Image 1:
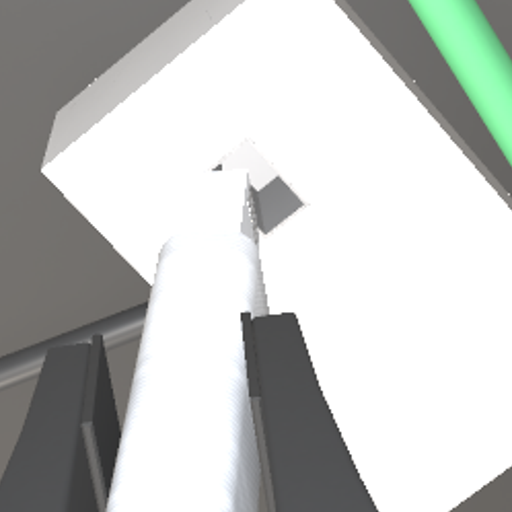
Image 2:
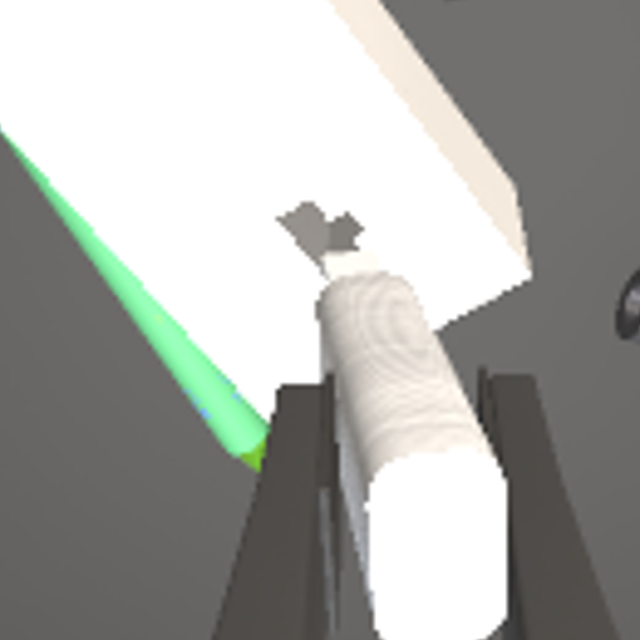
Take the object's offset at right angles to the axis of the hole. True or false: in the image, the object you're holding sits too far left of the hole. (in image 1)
True
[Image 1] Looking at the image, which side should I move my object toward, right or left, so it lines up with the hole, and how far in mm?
Right, 4.0 mm
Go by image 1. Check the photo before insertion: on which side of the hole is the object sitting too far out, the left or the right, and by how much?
The left, 4.0 mm
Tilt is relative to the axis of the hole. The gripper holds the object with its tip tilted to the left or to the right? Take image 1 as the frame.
The tip is tilted to the right.
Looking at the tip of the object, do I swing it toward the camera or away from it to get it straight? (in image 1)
Away
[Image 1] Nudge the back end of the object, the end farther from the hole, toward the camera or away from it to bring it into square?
Toward the camera
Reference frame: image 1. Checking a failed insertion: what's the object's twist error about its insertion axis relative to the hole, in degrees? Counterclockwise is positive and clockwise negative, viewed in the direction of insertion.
-32°
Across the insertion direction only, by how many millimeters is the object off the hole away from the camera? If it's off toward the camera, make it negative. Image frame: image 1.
-2.2 mm
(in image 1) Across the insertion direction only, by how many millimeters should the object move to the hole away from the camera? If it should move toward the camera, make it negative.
+2.2 mm
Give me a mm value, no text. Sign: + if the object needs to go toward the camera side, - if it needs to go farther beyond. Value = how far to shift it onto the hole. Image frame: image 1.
-2.2
